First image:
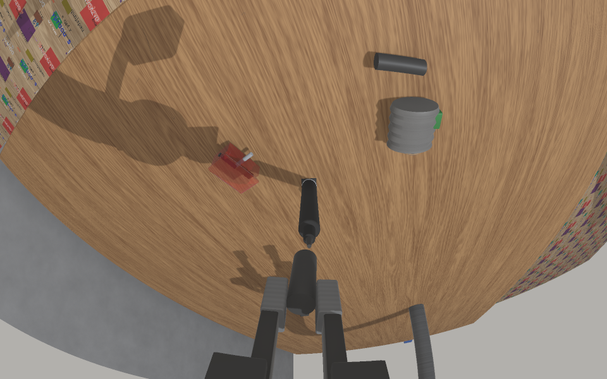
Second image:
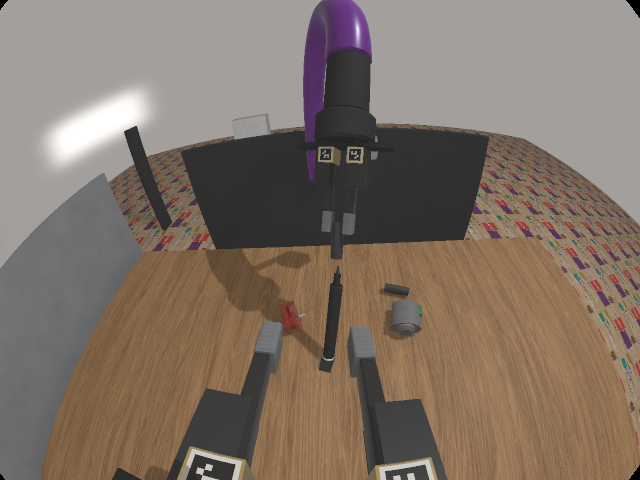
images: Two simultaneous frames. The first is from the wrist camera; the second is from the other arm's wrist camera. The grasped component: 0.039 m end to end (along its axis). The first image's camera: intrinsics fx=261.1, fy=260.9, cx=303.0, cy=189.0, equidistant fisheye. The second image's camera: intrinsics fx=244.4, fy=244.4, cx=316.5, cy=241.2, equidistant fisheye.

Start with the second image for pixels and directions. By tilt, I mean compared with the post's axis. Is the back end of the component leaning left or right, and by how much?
Left, 2°

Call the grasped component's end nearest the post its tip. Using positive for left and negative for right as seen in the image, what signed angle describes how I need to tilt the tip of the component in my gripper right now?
2°

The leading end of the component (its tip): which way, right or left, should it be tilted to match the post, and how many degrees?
Left, 2°

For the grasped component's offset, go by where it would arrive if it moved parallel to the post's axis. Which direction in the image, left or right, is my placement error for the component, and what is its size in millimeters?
Left, 2.9 mm

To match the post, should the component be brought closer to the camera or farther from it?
Farther

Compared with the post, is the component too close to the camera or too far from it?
Too close

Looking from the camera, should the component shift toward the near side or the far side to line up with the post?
Far side
